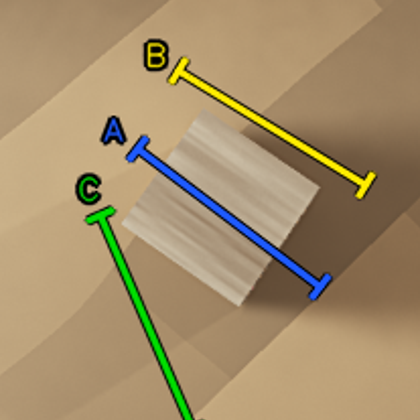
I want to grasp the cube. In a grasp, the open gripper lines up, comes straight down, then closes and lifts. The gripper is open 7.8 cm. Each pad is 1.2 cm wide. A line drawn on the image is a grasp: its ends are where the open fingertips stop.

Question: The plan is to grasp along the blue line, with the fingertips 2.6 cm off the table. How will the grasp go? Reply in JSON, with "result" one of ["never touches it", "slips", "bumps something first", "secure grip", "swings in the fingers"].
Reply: {"result": "secure grip"}
